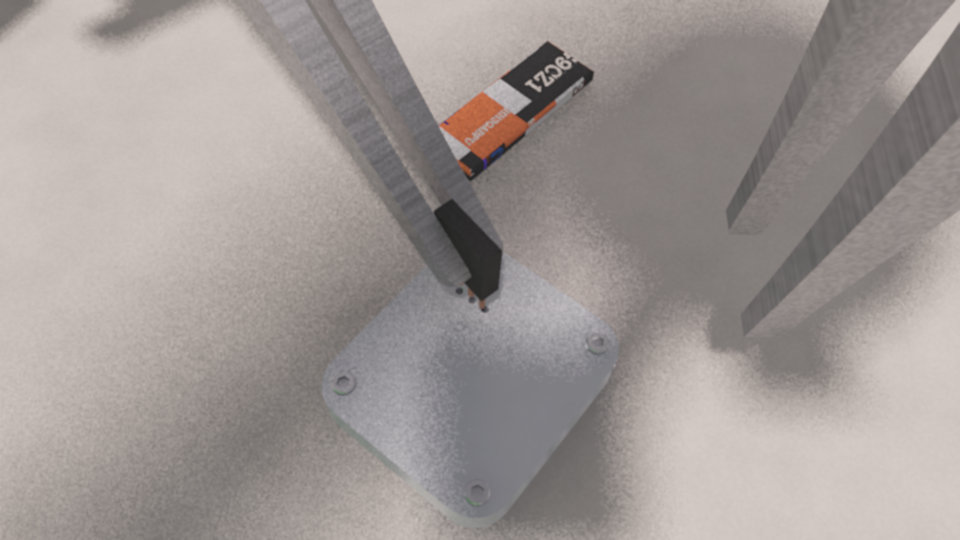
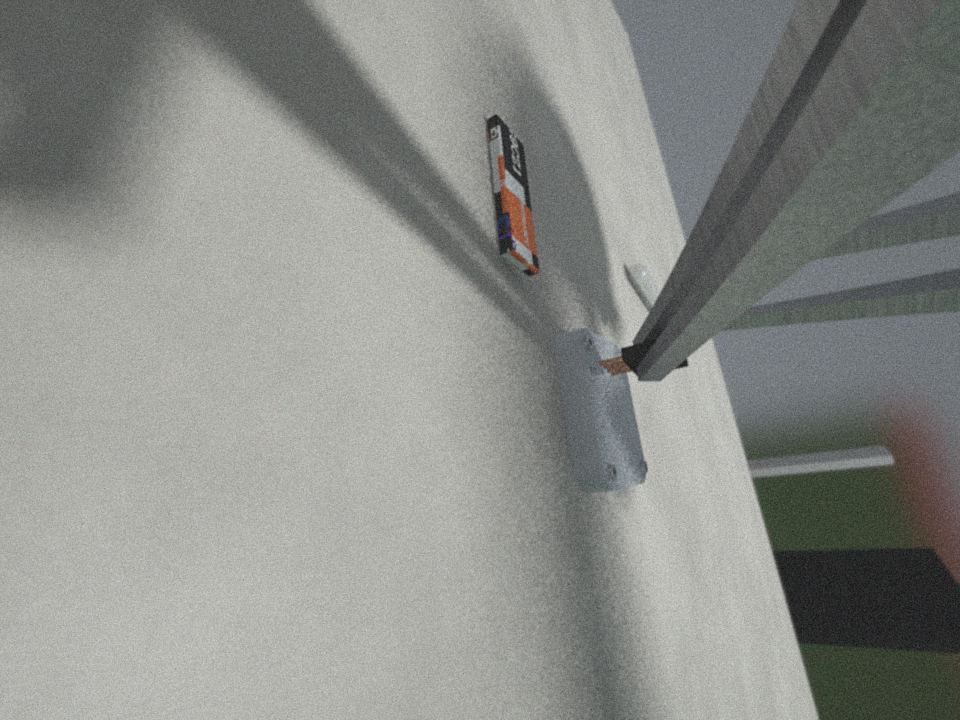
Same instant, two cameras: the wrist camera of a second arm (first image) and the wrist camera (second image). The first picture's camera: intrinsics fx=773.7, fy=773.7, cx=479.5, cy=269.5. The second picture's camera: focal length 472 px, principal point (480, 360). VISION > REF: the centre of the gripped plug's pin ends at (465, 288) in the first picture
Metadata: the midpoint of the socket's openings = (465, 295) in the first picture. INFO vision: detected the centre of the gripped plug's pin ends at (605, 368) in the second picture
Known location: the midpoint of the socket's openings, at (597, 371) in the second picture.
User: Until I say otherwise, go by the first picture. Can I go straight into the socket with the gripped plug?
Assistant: Not yet. Turn the gripped plug 12° counterclockwise, as seen from its back end. Then guide it straight in.
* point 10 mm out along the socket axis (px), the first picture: (465, 271)
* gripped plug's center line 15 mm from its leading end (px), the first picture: (467, 251)
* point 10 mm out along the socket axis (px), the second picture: (628, 363)
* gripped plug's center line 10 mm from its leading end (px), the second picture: (637, 361)
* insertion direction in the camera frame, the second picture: [-0.82, 0.23, 0.52]
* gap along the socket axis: 2.8 mm
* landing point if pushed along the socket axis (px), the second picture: (597, 370)
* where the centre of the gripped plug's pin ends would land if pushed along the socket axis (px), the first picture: (465, 294)
